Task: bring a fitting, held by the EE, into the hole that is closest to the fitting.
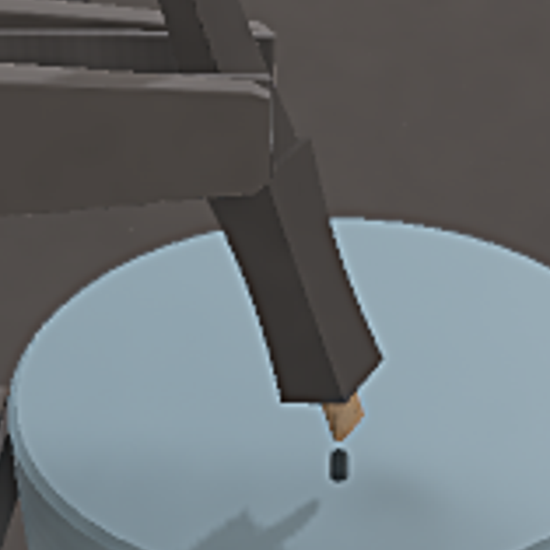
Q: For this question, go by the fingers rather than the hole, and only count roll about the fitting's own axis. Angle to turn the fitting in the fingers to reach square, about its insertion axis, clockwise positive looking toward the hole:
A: -28°
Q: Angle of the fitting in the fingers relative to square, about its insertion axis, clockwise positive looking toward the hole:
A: +28°
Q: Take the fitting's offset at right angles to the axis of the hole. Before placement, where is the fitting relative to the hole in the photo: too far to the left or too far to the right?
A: It's too far to the right.
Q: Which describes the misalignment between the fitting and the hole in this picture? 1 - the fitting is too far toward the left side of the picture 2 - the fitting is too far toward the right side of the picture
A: 2
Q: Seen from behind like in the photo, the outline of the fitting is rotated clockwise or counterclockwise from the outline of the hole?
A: clockwise
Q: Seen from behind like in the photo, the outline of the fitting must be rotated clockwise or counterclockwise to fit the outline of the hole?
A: counterclockwise
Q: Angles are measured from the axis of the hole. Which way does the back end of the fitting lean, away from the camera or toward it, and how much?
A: Away from the camera, 6 degrees.
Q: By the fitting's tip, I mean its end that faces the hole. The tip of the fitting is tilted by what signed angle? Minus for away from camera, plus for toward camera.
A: +6°
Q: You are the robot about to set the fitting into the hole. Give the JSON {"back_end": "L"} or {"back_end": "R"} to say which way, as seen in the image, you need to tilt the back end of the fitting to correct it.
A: {"back_end": "R"}
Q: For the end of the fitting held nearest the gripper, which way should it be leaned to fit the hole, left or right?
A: right
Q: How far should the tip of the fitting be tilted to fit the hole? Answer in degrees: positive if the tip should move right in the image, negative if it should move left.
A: -17°
